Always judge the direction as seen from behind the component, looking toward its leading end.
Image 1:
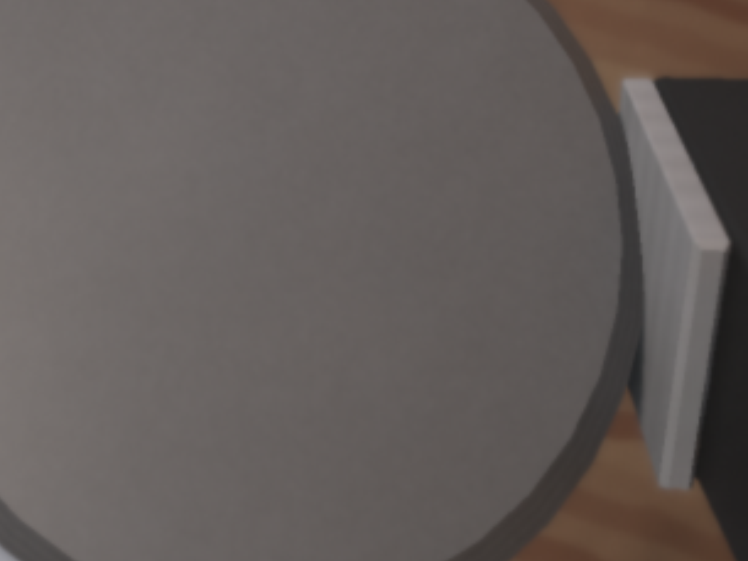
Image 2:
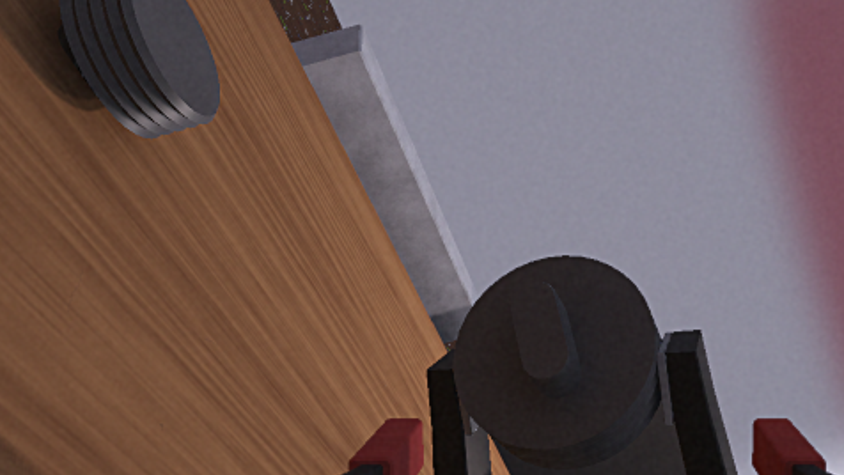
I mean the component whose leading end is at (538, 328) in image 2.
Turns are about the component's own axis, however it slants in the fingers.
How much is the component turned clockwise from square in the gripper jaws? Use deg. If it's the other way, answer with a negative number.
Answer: 15

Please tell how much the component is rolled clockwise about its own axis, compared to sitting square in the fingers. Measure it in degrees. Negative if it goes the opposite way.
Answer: 15
